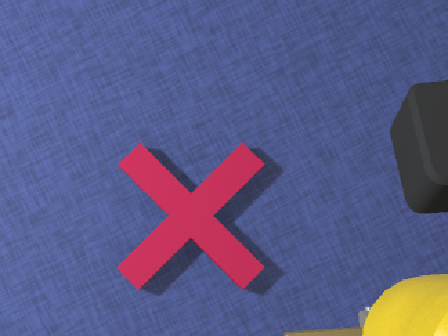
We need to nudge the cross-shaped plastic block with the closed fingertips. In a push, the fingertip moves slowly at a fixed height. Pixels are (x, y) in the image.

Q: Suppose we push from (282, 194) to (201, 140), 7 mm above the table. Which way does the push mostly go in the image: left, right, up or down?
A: left

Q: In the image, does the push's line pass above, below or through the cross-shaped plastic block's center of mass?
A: Above it

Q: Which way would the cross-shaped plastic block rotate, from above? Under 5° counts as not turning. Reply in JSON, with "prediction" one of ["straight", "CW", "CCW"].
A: {"prediction": "CCW"}
